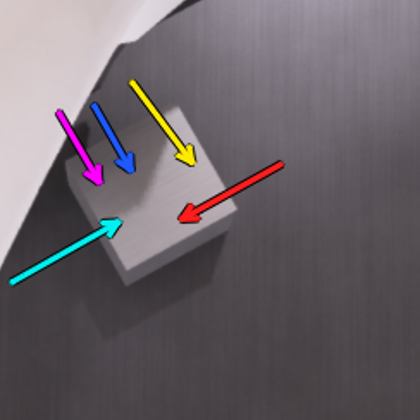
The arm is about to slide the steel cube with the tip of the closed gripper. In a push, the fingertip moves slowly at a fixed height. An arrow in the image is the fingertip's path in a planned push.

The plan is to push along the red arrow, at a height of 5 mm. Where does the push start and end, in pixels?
From [280, 164] to [182, 219]

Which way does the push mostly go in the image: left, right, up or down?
left

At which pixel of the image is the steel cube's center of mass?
[149, 196]

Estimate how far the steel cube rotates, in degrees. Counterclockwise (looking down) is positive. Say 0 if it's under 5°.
-20
